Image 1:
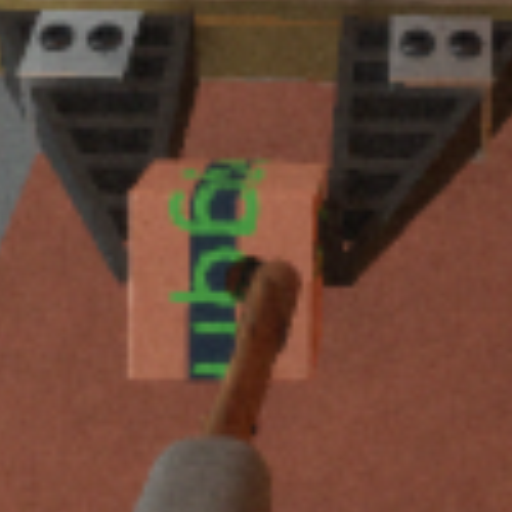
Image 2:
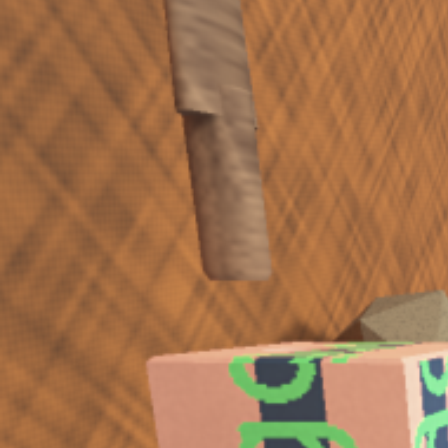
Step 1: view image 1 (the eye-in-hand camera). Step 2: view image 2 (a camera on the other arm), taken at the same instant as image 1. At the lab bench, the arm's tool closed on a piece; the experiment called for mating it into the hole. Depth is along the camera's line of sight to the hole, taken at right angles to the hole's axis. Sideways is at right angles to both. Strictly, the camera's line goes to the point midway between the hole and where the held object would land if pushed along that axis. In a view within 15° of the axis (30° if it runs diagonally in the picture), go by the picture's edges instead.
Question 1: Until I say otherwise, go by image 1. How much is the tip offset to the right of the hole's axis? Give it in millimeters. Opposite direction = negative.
3
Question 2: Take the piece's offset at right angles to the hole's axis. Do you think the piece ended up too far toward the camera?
Yes
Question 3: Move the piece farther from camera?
Yes
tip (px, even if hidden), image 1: [277, 281]
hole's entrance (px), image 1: [251, 281]
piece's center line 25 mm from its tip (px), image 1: [256, 352]
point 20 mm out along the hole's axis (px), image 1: [232, 334]
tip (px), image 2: [239, 280]
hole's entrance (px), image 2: [300, 349]
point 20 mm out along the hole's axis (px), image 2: [279, 161]
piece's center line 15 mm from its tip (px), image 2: [220, 132]
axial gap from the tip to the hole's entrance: 8 mm
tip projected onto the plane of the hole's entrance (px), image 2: [247, 350]
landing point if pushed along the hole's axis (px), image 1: [283, 263]
